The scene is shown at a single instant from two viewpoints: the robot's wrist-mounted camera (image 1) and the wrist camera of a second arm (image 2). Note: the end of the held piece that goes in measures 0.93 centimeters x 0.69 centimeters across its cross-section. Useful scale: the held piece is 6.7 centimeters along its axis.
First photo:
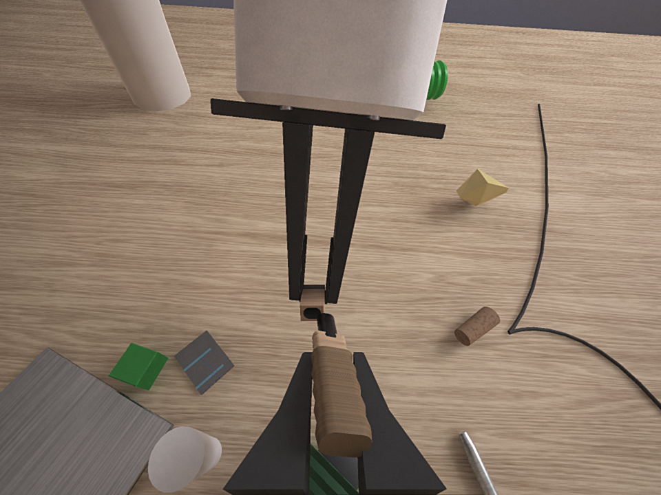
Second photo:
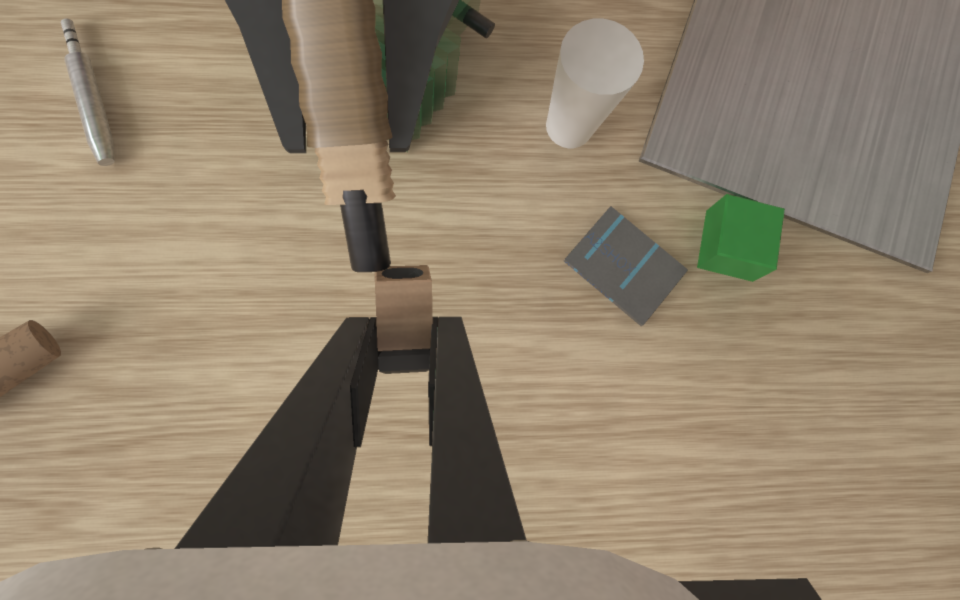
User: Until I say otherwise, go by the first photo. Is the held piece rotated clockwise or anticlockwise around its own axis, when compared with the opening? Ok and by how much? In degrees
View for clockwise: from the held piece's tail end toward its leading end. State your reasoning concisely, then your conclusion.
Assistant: Across its leading end, its midline runs from [317, 317] to [333, 319]
Matched to the opening, that would run from [317, 319] to [333, 317]
So it's rolled about 17° clockwise
Answer: 17° clockwise
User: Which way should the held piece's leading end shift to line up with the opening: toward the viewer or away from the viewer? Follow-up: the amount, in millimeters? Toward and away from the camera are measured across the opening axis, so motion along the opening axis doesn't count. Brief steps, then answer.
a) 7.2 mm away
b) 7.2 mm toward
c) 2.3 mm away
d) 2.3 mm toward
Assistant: The first photo: leading end at [325, 318], opening at [312, 313]
The second photo: leading end at [371, 267], opening at [402, 273]
Let g be the gap along the axis, d the offset away from the first photo's camera, and s the offset to the right in the first photo
s ≈ 7.2 mm
In the first photo it looks 2.0 mm out along the axis: 0.55 g + 0.83 d - 0.04 s = 2.0
In the second photo it looks 1.5 mm out along the axis: 0.93 g + 0.36 d + 0.01 s = 1.5
Solving: g = 0.6 mm, d = 2.3 mm
Answer: d
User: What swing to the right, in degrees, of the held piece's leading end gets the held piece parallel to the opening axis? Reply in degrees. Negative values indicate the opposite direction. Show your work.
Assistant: Leading end at [325, 318]
50 mm back along its center line: [338, 399]
If it were straight, that would be at [323, 398]
The difference has a component of 15.1 px to the right
At about 2.74 px/mm, that's 15.1 / 2.74 = 5.5 mm
Its tail end leans asin(5.5 / 50) = 6° that way, so its leading end points to the left
Answer: +6
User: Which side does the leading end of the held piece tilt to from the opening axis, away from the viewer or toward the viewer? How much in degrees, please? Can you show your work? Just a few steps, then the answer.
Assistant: Leading end at [325, 318]
50 mm back along its center line: [338, 399]
If it were straight, that would be at [323, 398]
The difference has a component of 0.8 px away from the viewer
At about 2.07 px/mm, that's 0.8 / 2.07 = 0.4 mm
Its tail end leans asin(0.4 / 50) = 0° that way
Answer: 0°
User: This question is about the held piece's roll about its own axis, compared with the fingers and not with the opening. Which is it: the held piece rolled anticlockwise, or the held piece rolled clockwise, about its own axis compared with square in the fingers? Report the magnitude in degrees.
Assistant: 17° clockwise
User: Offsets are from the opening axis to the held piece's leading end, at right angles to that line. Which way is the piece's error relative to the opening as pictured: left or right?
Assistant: Right
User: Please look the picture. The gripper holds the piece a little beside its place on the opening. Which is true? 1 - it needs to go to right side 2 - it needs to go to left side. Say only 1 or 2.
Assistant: 2
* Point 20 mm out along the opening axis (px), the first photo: [309, 337]
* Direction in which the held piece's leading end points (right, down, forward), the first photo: [-0.11, -0.36, 0.93]
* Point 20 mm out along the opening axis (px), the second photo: [400, 186]
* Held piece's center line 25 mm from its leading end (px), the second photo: [353, 158]
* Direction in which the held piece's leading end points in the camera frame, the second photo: [0.10, 0.92, 0.39]
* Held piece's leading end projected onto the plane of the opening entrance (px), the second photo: [371, 269]
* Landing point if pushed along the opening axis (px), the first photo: [325, 317]
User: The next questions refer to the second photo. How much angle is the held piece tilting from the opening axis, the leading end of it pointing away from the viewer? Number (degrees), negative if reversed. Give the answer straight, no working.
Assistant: -1
